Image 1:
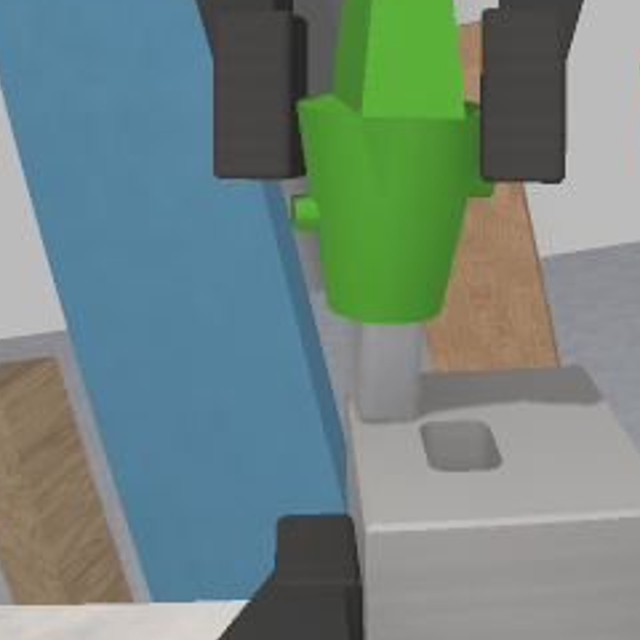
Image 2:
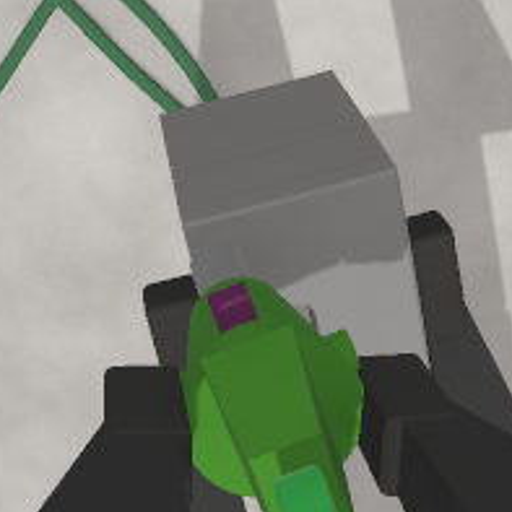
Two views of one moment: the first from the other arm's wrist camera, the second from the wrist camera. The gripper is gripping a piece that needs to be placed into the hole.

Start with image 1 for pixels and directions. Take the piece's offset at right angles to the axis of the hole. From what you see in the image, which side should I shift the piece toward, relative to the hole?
The right
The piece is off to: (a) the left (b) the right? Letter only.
a
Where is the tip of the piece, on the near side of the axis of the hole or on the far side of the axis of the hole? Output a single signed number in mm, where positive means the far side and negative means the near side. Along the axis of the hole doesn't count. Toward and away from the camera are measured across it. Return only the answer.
12
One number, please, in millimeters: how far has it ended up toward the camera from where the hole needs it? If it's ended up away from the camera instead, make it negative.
-12 mm
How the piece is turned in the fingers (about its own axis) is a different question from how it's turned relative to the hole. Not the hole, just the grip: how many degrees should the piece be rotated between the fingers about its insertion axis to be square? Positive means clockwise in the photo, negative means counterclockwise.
20°
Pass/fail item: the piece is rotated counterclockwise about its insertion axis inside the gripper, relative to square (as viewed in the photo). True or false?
True
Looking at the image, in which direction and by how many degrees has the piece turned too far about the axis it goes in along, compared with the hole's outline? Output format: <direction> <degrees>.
counterclockwise 6
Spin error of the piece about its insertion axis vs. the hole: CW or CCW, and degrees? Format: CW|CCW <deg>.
CCW 6
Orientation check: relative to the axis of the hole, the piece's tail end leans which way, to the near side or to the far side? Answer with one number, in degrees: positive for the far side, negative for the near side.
1
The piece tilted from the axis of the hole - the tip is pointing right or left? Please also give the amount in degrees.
3° left
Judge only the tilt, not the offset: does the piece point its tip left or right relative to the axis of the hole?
left
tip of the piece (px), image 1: (380, 400)
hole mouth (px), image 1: (459, 444)
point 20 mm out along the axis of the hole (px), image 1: (461, 267)
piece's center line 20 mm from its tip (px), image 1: (387, 235)
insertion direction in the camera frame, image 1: [0.03, 0.97, 0.24]
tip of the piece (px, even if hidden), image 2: (224, 285)
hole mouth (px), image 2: (294, 347)
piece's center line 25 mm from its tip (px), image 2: (258, 375)
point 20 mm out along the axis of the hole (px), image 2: (319, 424)
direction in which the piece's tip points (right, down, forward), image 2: [-0.08, -0.29, 0.95]
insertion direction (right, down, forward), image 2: [-0.03, -0.31, 0.95]
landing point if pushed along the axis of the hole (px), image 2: (224, 284)
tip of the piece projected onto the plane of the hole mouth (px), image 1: (380, 403)
